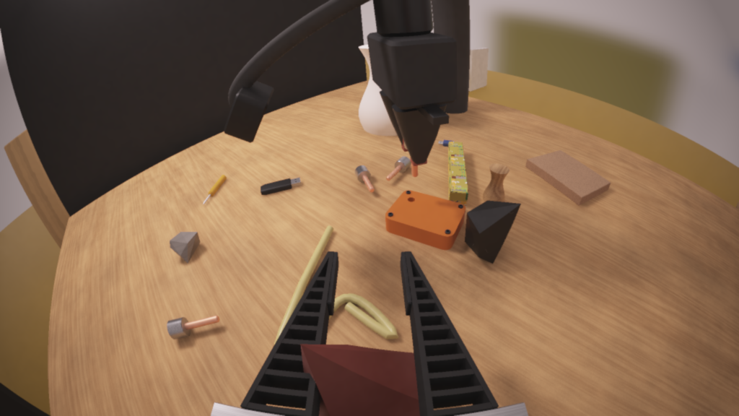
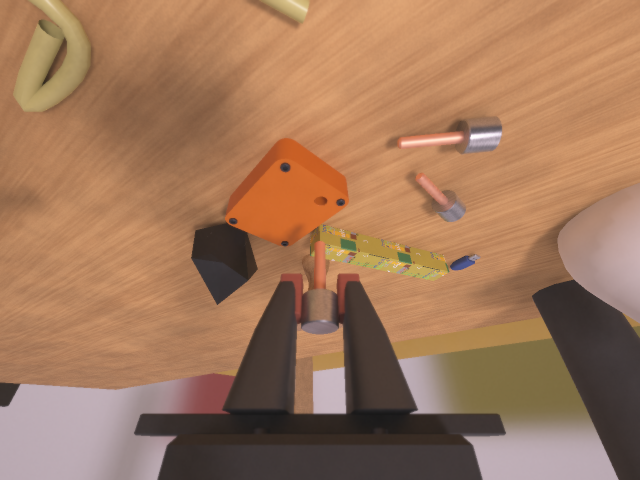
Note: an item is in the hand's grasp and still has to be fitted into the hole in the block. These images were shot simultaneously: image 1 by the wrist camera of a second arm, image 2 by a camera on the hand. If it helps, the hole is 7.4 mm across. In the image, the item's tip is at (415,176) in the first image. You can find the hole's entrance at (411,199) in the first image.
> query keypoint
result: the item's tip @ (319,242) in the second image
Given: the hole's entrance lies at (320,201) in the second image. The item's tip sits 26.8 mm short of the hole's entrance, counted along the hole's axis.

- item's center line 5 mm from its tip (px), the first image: (414,171)
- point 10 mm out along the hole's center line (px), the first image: (411,190)
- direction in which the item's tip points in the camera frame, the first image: [0.12, 0.76, 0.63]
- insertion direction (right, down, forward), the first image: [0.08, 0.79, 0.61]
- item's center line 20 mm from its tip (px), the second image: (319,276)
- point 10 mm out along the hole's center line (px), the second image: (321,214)
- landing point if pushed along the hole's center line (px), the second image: (318,205)
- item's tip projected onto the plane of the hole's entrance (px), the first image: (414,199)

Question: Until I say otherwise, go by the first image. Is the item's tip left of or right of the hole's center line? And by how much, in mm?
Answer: 3.2 mm right

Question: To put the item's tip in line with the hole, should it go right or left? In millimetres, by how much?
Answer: 3.2 mm left

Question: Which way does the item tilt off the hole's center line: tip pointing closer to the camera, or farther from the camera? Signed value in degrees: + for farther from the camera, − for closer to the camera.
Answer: 3

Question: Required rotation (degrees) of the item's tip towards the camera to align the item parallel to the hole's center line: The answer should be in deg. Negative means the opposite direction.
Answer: 3

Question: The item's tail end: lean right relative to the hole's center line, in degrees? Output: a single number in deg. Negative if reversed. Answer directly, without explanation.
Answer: -2

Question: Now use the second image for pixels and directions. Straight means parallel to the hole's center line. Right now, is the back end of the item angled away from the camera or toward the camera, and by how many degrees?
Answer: Toward the camera, 3 degrees

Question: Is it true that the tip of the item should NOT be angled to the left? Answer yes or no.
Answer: no

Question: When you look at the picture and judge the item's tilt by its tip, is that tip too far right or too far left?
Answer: The tip is too far right.
